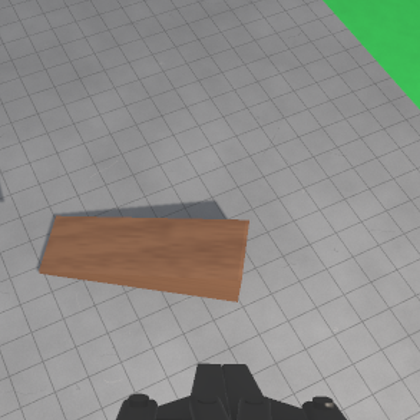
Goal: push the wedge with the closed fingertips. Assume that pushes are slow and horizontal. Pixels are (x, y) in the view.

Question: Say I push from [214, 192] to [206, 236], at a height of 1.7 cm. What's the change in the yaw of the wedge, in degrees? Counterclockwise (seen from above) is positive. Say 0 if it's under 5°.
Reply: -15
